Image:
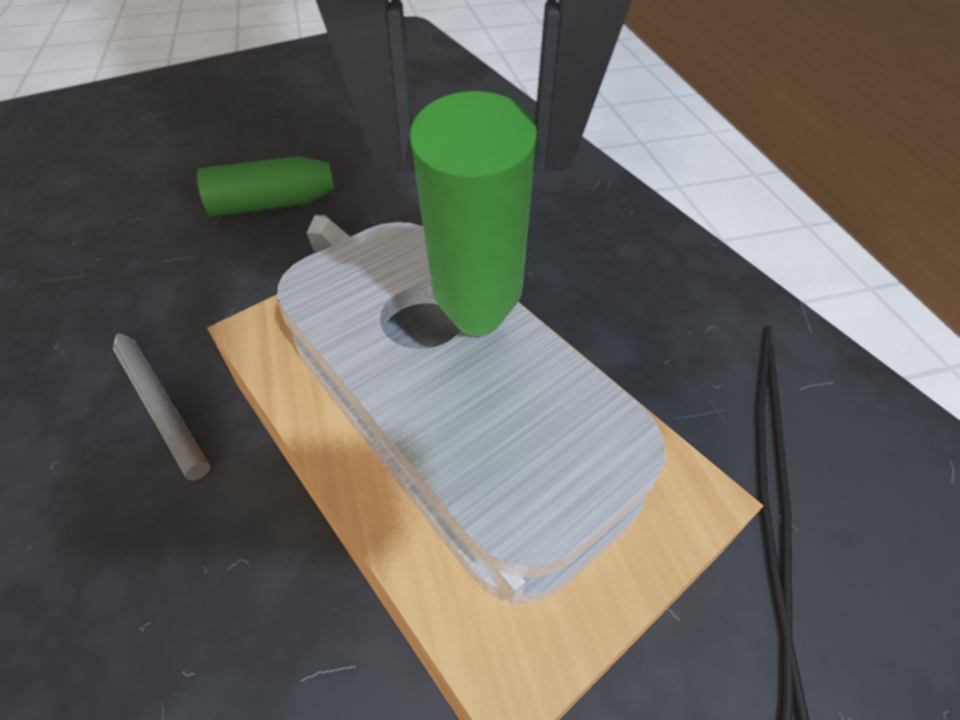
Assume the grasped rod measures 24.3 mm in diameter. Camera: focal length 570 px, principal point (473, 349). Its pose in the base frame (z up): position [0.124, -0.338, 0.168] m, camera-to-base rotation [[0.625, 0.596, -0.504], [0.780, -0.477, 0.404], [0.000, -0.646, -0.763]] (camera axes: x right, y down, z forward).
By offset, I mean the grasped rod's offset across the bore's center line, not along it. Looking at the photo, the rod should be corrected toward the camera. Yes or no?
No
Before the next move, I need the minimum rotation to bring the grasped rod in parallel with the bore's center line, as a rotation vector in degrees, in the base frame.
[-7, -7, 0]
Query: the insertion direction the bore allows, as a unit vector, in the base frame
[0.00, 0.00, -1.00]
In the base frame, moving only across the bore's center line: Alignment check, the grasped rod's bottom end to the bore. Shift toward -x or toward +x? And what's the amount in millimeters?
12.0 mm -x
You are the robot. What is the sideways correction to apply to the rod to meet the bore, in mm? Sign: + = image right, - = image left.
-16.2 mm
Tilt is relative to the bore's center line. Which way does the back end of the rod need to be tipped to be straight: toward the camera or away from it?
The back end needs to be tipped away from the camera.
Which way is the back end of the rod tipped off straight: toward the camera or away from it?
The back end is tipped toward the camera.
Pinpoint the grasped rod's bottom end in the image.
(478, 314)
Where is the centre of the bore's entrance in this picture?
(422, 316)
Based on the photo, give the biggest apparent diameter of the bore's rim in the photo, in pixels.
86
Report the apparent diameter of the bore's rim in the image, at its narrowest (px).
62
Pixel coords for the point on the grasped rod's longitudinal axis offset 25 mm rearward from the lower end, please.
(476, 260)
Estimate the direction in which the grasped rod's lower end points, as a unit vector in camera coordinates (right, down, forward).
[0.02, 0.50, 0.87]
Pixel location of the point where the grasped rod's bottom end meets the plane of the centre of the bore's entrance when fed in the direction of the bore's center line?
(478, 321)
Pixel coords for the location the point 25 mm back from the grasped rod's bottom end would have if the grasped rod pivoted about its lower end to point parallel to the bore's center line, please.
(478, 247)
